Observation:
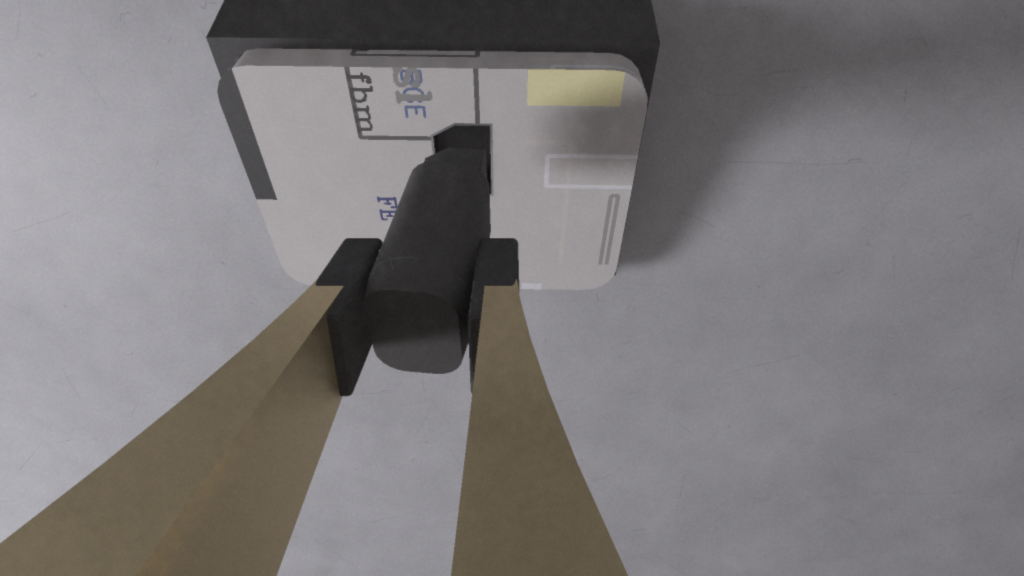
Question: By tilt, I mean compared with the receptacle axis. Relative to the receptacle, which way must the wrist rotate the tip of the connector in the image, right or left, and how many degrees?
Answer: Left, 5.4 degrees

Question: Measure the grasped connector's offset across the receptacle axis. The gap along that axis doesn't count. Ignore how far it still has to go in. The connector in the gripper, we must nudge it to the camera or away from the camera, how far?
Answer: Away from the camera, 4.3 mm.
